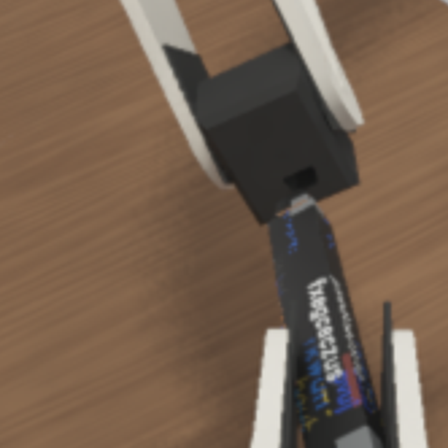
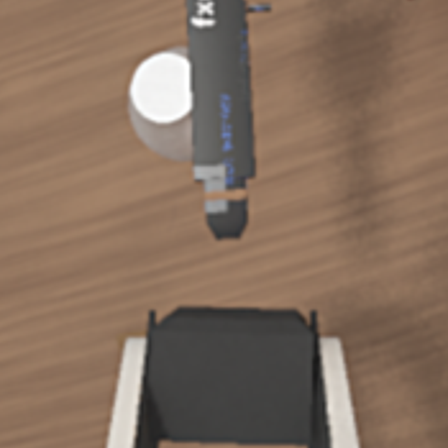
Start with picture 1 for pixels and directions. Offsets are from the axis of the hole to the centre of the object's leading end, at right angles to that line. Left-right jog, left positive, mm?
-1.7 mm
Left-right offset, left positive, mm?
1.7 mm
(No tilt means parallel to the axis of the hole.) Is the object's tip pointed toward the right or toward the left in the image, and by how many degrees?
Toward the left, 4°
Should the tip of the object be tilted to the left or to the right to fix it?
The tip should be tilted to the right.
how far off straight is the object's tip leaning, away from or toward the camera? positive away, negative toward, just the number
+2°
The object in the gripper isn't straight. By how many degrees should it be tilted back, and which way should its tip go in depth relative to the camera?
2°, tip toward the camera
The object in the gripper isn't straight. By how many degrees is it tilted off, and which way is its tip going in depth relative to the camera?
2°, tip away from the camera
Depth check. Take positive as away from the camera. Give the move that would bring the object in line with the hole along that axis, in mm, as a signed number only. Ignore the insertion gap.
+3.5
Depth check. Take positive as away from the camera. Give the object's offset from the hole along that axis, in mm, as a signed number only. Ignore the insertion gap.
-3.5
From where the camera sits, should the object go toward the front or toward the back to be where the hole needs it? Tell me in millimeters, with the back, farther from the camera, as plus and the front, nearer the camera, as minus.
+3.5 mm
